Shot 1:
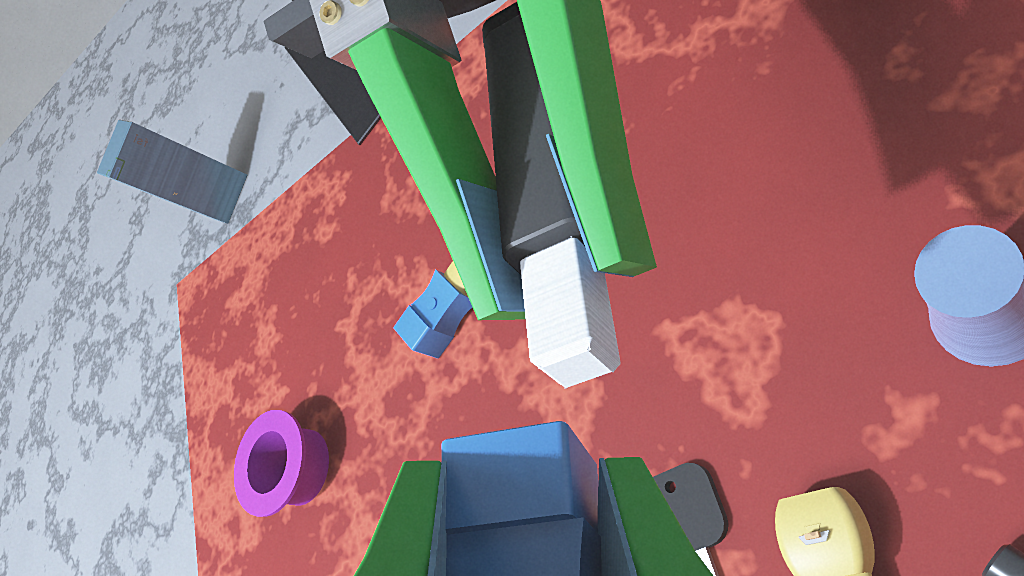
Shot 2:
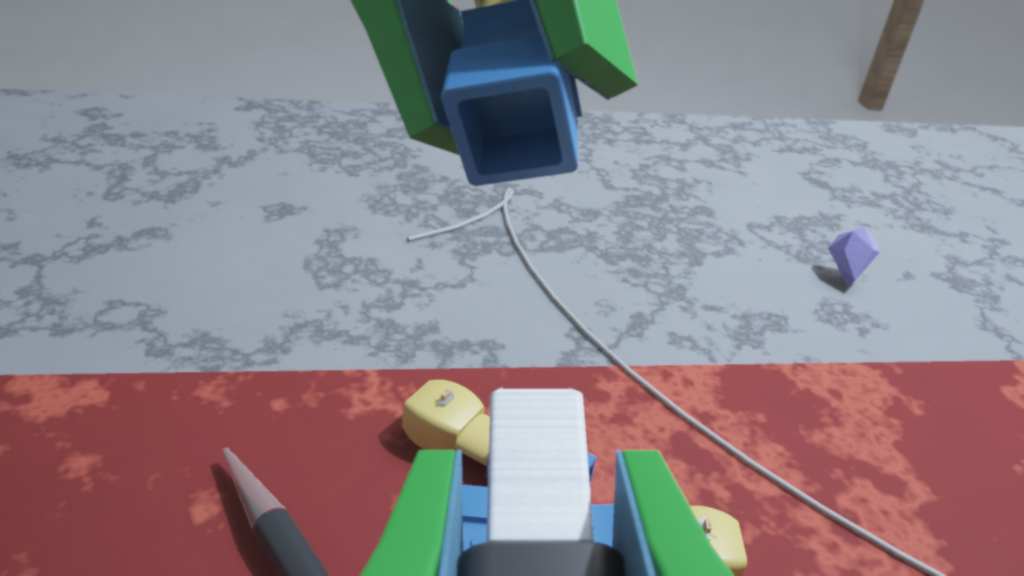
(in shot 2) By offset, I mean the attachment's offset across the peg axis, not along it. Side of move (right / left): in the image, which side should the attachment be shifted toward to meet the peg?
Right
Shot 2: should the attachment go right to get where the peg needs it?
yes
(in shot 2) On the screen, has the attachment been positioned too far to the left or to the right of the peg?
It has been positioned too far to the left.
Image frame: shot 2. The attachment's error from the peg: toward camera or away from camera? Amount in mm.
Toward camera, 30.4 mm.
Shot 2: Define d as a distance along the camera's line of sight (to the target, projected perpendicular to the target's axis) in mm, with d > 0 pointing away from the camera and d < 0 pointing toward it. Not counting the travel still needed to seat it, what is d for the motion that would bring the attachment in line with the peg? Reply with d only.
30.4
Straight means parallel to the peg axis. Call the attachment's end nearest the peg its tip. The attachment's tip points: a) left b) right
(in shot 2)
a
